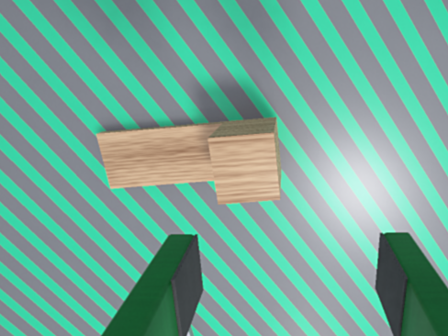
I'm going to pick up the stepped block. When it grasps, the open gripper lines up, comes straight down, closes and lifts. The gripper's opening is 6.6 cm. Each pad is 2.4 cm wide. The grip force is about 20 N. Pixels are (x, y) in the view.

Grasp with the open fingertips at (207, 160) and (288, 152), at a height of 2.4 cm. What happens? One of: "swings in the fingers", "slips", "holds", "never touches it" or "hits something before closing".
holds
